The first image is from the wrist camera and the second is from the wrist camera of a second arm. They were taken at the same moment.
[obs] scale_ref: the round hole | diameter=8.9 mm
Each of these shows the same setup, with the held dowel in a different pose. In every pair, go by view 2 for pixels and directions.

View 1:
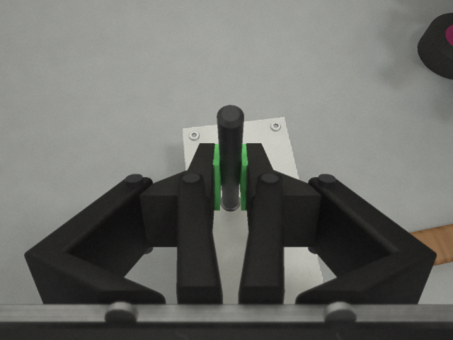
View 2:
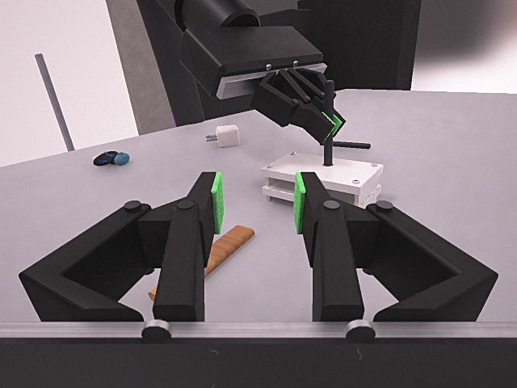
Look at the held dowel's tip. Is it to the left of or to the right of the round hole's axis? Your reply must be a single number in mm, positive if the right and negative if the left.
0

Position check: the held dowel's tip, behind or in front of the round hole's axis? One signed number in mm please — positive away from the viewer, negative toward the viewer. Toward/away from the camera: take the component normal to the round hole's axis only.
0

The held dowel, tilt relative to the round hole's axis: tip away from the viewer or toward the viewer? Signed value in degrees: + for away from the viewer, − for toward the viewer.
0
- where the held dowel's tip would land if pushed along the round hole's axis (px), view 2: [328, 164]

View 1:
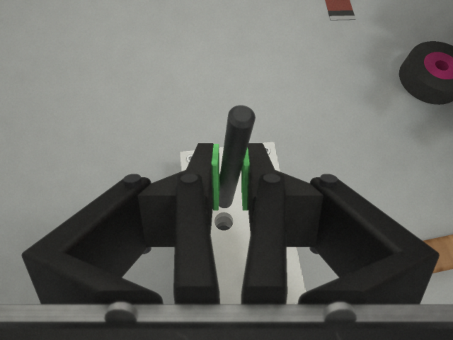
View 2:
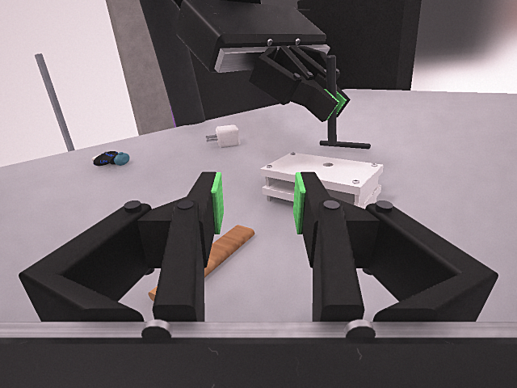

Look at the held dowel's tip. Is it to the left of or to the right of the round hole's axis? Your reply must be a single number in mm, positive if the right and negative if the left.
3

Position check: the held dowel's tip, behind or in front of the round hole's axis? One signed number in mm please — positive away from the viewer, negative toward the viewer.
-2

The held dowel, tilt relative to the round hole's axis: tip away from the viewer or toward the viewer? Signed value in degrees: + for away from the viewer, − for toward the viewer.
3
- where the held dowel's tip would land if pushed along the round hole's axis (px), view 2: [331, 165]

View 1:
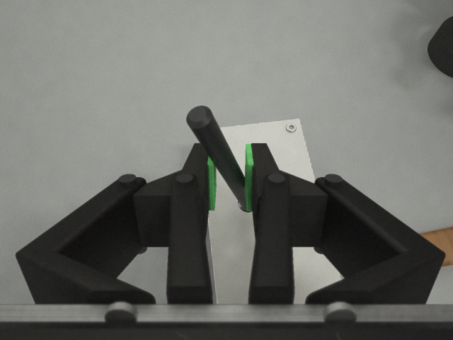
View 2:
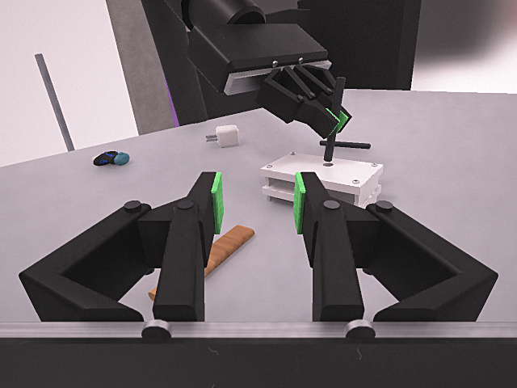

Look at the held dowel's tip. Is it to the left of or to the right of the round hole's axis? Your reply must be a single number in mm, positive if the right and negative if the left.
0

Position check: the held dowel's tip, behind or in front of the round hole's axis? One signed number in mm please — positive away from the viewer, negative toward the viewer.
0

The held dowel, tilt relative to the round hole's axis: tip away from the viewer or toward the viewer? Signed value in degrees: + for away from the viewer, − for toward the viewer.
-11
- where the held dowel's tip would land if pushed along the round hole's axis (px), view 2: [327, 164]

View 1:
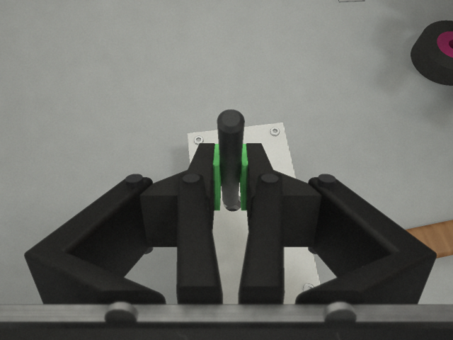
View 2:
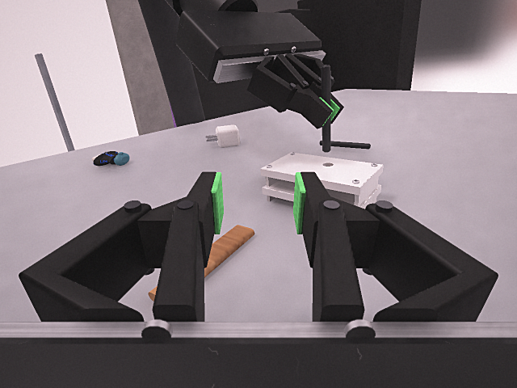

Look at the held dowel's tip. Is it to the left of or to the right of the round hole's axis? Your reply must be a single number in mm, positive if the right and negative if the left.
-1

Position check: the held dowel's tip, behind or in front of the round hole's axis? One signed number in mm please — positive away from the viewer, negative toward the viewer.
2

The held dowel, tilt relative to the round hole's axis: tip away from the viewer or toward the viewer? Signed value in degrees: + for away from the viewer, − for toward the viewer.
-1
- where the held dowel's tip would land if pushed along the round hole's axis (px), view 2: [326, 163]

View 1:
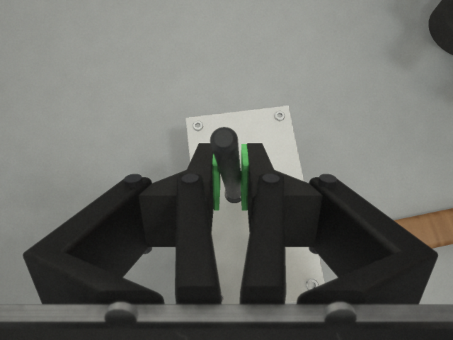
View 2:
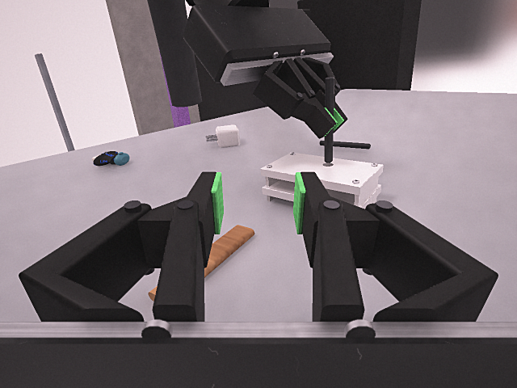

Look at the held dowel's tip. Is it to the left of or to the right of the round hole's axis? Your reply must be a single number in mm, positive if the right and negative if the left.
0

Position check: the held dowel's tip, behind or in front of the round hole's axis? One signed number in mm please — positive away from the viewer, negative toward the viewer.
0

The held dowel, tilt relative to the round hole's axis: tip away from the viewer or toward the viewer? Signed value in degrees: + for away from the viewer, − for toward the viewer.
-3
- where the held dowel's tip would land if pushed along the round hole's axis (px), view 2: [328, 164]
